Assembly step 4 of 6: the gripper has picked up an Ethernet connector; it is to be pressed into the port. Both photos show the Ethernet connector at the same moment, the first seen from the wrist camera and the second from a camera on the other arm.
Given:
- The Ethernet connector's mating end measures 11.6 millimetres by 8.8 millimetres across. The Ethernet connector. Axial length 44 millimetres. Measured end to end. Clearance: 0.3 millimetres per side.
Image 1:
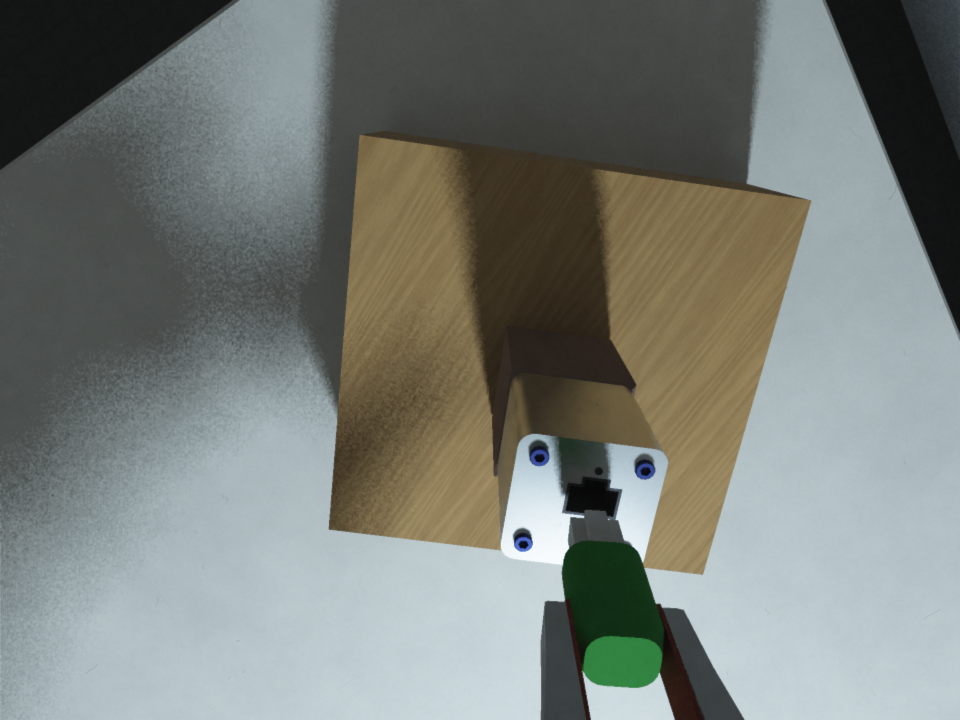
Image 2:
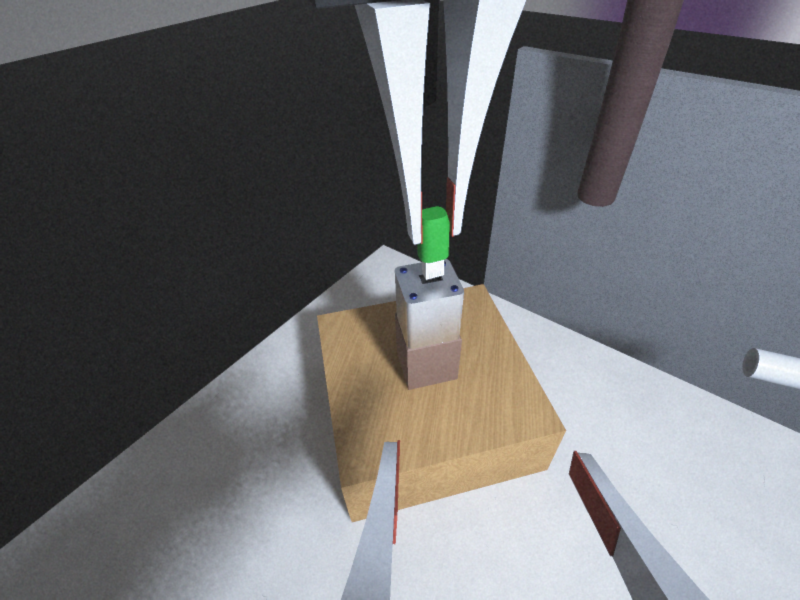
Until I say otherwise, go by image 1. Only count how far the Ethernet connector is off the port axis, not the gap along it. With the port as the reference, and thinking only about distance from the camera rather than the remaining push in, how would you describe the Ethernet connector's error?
Further from the camera than the target
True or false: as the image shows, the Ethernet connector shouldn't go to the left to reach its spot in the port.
True
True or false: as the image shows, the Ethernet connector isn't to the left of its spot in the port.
False
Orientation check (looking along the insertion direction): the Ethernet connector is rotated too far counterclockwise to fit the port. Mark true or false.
True
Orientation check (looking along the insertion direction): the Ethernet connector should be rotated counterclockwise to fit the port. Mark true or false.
False
